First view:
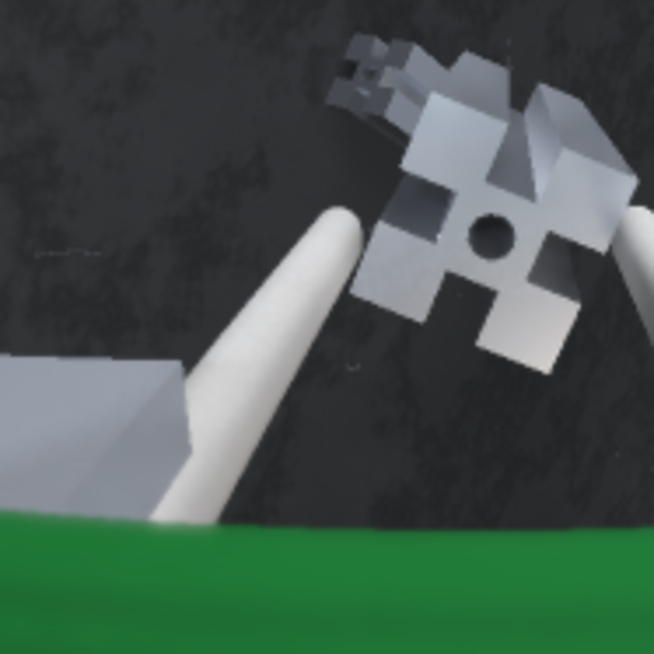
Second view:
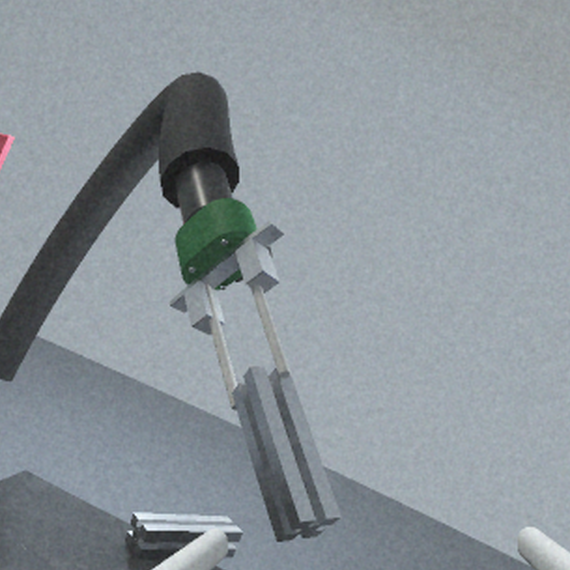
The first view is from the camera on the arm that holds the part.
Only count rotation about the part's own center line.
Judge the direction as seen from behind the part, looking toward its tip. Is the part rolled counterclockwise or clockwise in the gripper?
clockwise
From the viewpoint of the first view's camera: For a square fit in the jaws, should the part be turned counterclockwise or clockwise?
counterclockwise
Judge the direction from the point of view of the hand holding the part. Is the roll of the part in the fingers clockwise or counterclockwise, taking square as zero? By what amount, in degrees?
clockwise, 23°
